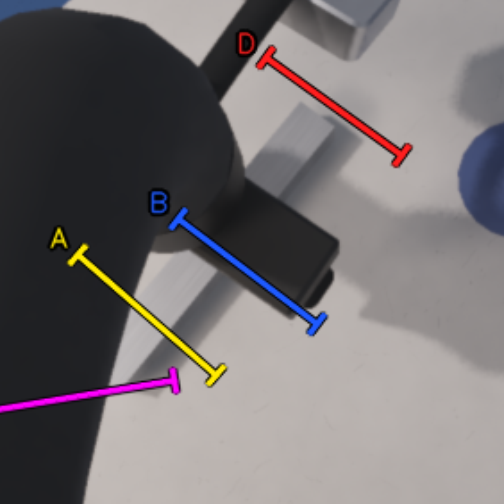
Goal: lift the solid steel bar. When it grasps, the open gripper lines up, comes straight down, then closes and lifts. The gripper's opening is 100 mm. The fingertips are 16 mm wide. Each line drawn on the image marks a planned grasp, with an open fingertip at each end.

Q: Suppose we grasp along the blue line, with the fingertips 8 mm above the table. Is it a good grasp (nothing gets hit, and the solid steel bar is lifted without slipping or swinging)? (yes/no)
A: yes
